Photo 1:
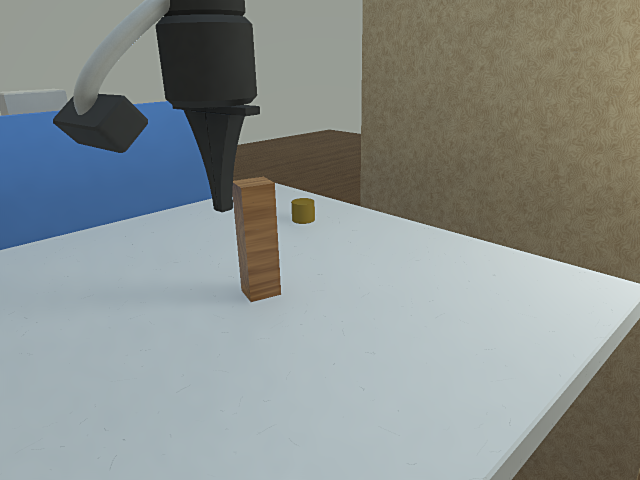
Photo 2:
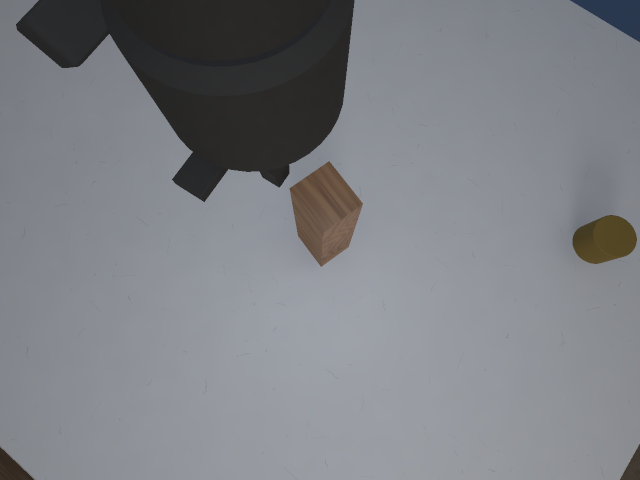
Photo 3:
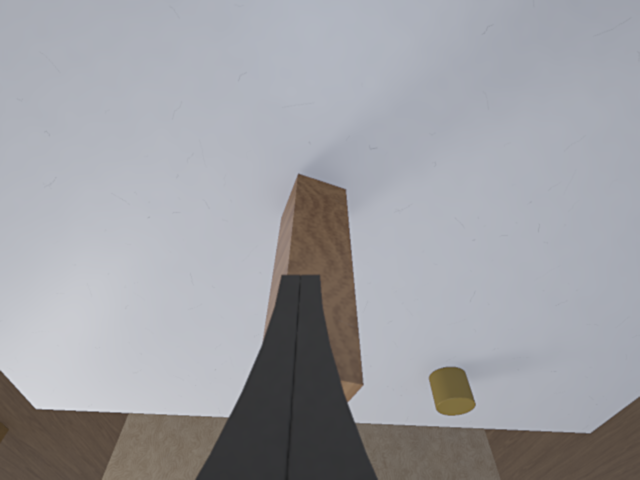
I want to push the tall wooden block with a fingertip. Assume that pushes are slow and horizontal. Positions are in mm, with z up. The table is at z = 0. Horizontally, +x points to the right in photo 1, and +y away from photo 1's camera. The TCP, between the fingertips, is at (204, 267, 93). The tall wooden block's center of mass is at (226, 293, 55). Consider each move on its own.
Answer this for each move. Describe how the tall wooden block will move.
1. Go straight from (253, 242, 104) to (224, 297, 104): It starts to tip over.
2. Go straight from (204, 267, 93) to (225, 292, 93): It starts to tip over.
